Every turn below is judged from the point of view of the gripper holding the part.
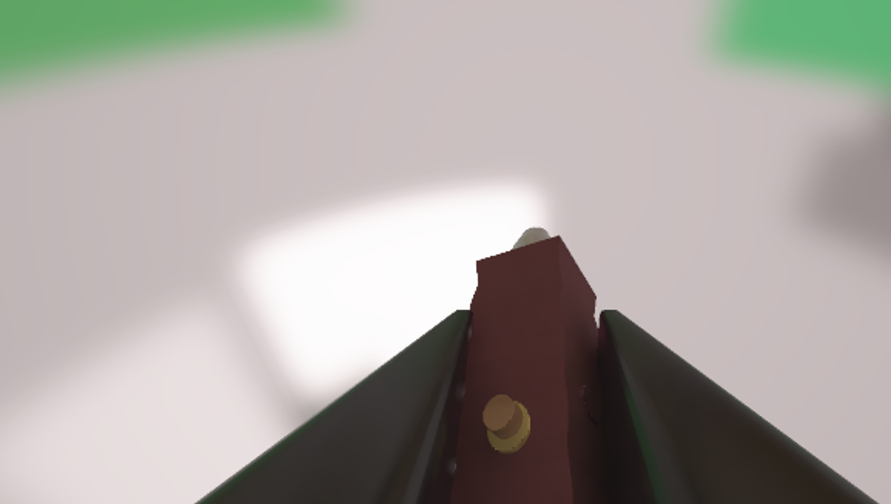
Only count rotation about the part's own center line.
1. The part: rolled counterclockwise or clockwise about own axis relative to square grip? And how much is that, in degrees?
Counterclockwise, 24°
